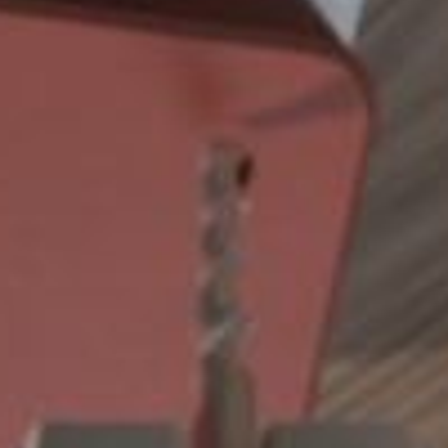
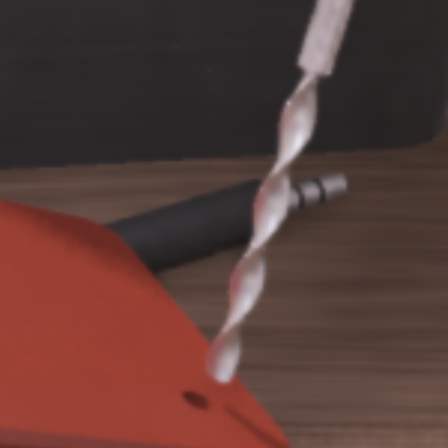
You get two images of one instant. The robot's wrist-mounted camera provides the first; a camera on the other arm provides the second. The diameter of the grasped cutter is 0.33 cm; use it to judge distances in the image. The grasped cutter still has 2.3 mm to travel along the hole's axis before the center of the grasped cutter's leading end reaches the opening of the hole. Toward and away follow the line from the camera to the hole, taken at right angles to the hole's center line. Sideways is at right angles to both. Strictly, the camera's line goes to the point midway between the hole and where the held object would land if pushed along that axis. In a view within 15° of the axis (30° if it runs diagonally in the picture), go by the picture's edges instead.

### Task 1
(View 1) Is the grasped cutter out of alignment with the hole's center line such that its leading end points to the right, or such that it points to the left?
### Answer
right

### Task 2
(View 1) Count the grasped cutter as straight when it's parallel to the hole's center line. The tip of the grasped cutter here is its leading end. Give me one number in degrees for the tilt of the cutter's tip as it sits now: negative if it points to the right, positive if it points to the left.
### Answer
-10°

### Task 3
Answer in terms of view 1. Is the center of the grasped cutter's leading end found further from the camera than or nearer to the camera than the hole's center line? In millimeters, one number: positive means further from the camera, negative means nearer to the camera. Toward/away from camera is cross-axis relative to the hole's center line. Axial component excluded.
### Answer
-2.6
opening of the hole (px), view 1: (231, 169)
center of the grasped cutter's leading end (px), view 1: (224, 150)
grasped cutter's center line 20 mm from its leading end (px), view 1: (224, 285)
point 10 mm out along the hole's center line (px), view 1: (262, 229)
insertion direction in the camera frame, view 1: [-0.20, -0.21, 0.96]
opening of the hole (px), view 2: (197, 400)
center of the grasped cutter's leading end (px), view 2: (217, 376)
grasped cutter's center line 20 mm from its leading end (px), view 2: (276, 187)
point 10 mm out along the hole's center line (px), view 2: (239, 318)
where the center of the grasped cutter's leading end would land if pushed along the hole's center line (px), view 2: (207, 394)
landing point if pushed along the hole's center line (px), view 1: (217, 137)

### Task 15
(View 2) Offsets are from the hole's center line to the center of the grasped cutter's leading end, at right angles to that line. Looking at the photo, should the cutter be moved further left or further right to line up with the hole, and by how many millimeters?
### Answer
Further left, 0.7 mm

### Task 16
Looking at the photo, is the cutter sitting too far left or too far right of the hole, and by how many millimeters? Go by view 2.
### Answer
Too far right, 0.7 mm

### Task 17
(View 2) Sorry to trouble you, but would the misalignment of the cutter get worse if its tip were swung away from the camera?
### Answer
No

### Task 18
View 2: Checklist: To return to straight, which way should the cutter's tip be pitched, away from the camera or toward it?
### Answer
The tip should be pitched 7° away from the camera.
